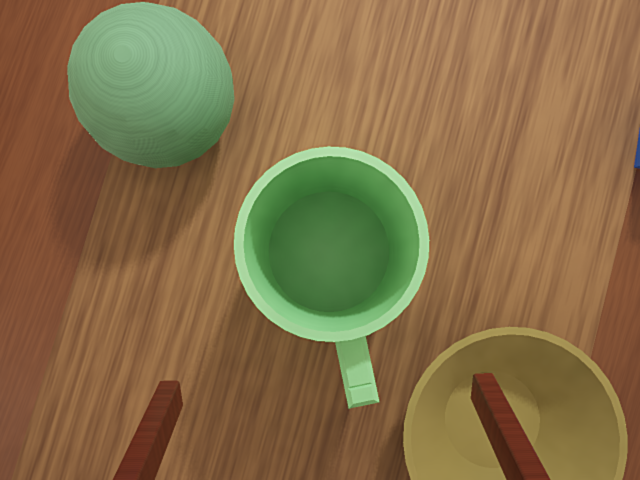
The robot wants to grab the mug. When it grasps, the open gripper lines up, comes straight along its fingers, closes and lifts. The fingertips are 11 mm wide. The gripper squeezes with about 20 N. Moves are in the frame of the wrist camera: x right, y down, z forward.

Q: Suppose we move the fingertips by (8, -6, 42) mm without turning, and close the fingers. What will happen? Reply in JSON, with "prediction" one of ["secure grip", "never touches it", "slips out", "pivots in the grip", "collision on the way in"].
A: {"prediction": "secure grip"}

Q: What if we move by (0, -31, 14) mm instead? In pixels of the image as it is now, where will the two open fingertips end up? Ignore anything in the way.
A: (192, 295) and (458, 288)

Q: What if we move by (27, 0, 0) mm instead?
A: (265, 393) and (555, 386)

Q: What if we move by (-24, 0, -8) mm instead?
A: (98, 401) and (403, 394)

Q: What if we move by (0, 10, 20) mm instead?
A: (196, 402) and (454, 396)
